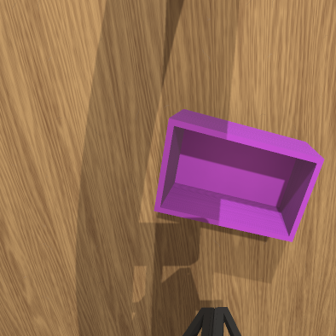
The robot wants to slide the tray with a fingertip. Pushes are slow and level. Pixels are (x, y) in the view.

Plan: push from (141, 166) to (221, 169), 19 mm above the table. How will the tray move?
It slides along with almost no turn.
